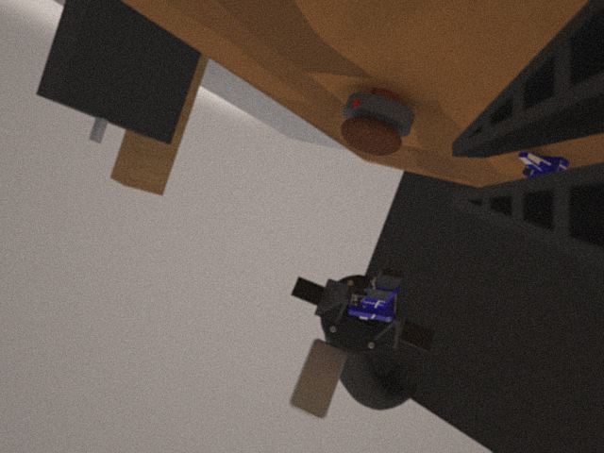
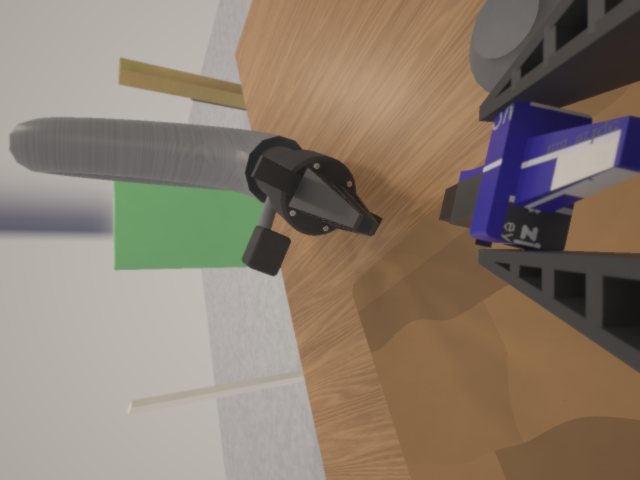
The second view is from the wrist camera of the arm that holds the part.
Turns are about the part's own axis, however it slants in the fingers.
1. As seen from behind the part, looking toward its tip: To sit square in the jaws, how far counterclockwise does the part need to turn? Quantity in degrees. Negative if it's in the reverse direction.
12
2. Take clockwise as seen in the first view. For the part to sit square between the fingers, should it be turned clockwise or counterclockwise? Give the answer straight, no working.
clockwise
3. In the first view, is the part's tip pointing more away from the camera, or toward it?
toward
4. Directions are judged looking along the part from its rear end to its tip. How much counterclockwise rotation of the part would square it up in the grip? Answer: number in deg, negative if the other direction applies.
12
